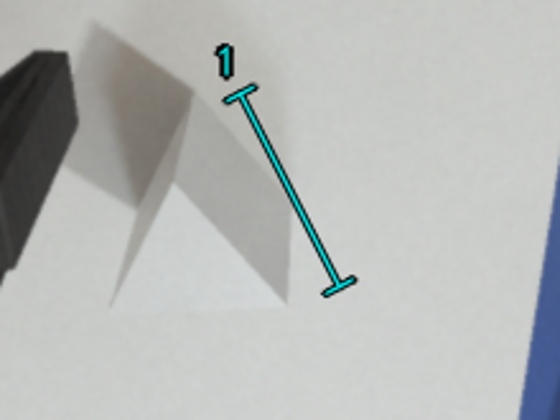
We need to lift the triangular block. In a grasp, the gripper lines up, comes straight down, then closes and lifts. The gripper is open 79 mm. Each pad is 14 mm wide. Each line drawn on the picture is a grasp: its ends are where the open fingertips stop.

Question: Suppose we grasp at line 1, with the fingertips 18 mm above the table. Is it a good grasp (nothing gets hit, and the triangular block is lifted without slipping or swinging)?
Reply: No.
